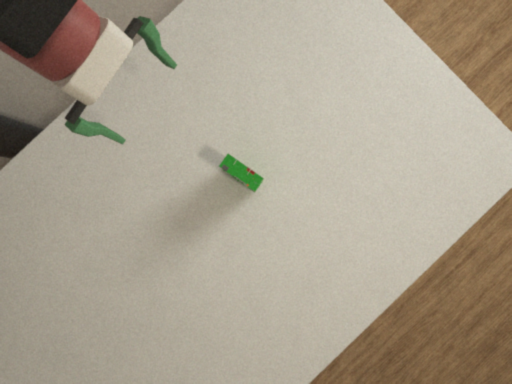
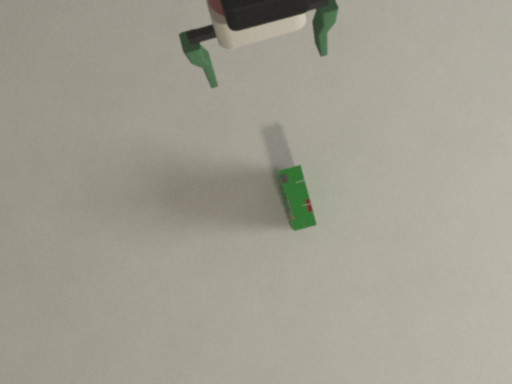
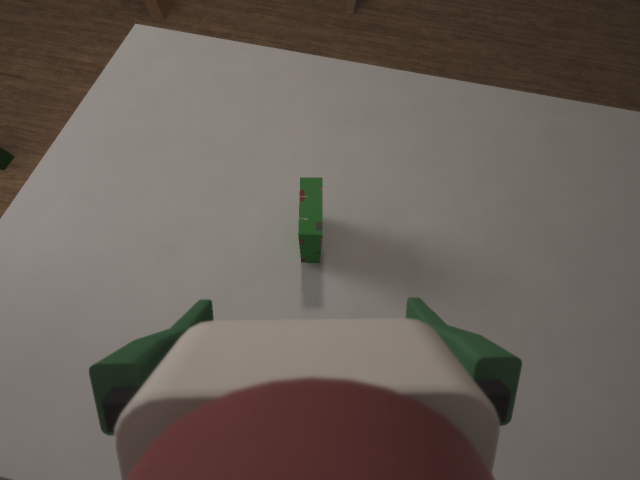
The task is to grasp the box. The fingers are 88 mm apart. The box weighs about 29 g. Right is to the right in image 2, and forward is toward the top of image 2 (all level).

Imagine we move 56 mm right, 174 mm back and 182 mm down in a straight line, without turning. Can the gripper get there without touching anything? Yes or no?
No
